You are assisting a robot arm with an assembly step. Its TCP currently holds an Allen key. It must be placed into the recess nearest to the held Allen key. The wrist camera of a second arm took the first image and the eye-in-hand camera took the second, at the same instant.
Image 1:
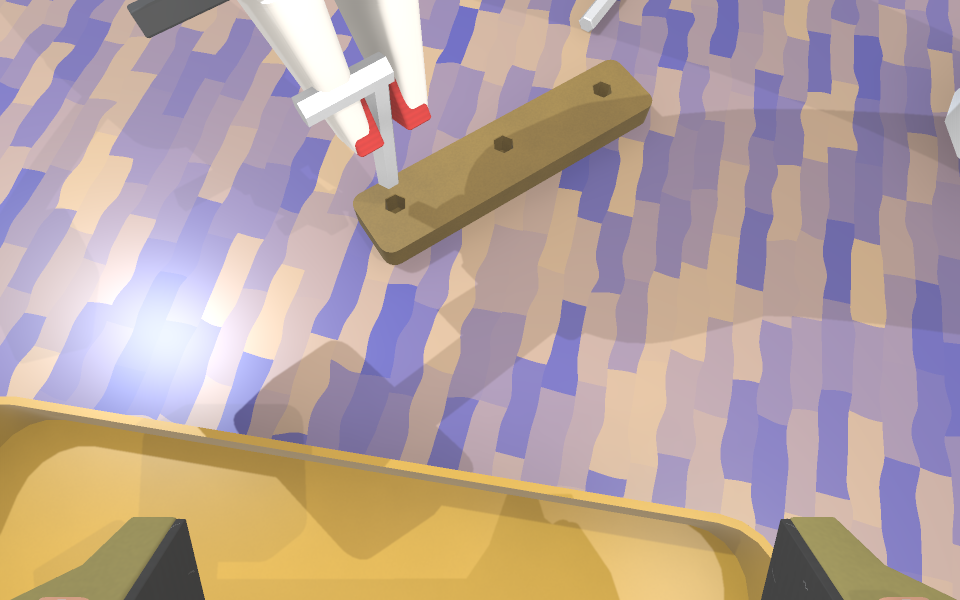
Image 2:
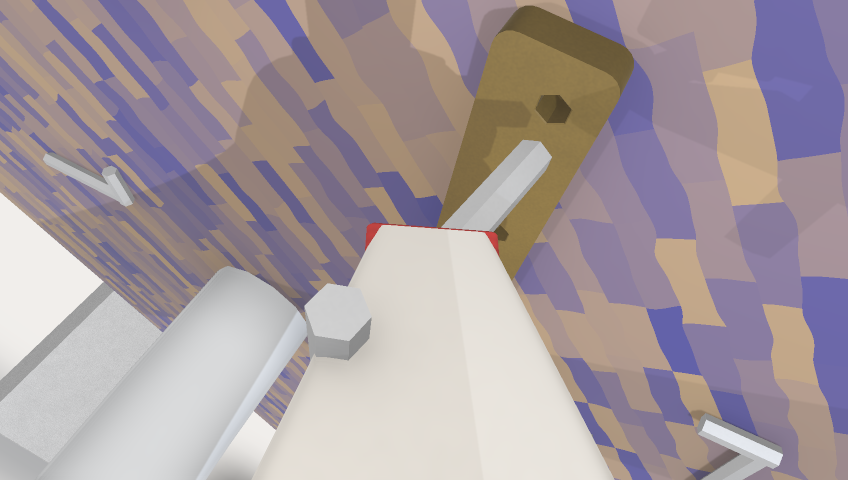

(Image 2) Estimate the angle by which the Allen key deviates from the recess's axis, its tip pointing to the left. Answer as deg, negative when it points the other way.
-8
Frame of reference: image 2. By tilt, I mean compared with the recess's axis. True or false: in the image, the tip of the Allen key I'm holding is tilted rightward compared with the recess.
True
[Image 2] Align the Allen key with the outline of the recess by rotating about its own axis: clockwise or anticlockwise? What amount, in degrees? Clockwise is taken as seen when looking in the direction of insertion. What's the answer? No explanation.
clockwise, 2°
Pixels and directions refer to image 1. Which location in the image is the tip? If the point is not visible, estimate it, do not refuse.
[388, 179]
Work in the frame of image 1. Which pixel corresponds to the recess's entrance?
[395, 203]
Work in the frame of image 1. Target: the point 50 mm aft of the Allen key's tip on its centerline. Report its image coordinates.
[376, 98]
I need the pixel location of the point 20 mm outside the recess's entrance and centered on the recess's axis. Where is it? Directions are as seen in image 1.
[388, 173]
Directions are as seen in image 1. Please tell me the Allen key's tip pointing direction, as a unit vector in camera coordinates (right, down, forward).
[-0.08, 0.25, 0.96]
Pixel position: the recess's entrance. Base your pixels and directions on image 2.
[552, 110]
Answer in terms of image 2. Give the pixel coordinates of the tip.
[535, 153]
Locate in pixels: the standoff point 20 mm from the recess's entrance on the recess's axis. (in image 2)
[518, 167]
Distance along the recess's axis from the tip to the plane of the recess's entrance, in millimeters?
14.2 mm
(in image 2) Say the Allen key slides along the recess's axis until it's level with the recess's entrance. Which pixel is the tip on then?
[558, 113]
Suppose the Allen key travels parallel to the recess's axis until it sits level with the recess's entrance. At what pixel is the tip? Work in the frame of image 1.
[393, 200]
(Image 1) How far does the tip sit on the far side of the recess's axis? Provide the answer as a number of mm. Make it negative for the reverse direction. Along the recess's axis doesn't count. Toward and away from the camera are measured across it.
1.6
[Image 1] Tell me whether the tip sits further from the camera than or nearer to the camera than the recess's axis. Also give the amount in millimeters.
further, 1.6 mm
